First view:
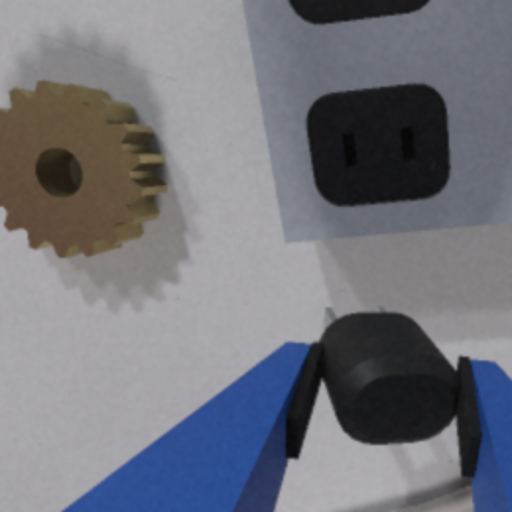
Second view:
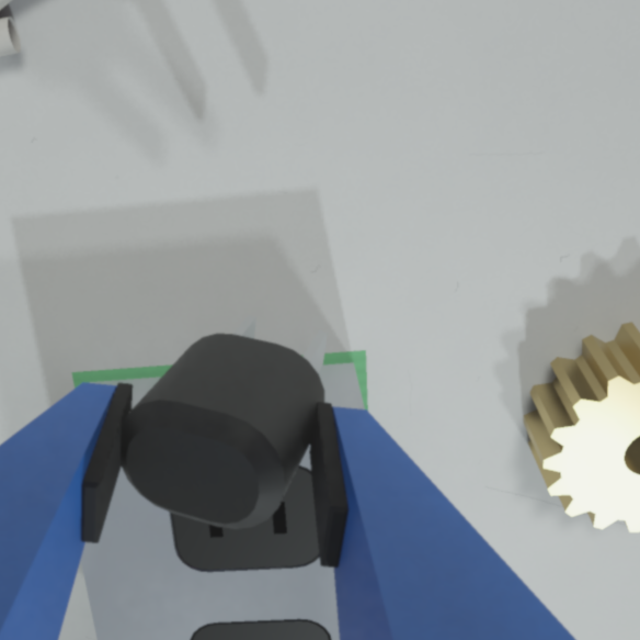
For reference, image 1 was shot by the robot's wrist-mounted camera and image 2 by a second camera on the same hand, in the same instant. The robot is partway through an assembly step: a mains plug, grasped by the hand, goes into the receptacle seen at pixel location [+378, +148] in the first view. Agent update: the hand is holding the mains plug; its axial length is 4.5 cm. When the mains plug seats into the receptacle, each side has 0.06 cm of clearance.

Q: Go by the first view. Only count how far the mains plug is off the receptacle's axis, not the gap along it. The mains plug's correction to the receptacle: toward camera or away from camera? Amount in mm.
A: Toward camera, 40 mm.
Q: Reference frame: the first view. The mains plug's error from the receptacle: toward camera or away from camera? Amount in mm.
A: Away from camera, 40 mm.
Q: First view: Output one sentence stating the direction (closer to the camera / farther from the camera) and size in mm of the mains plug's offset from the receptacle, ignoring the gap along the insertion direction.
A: The mains plug is 40 mm farther from the camera.
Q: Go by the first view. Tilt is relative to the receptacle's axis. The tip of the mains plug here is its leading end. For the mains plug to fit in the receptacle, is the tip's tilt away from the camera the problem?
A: Yes
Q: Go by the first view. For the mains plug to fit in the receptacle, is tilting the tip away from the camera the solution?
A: No
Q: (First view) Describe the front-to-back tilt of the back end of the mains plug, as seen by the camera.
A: Leaning toward the camera
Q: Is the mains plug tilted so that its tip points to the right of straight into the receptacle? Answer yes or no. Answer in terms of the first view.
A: no
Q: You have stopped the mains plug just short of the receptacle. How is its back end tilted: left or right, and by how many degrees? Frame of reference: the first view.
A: Right, 16°
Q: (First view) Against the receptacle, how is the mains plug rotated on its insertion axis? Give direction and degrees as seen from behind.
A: Clockwise 11°
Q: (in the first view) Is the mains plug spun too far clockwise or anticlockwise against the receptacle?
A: clockwise
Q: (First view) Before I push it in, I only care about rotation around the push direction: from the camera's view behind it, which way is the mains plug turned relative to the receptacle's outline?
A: Clockwise
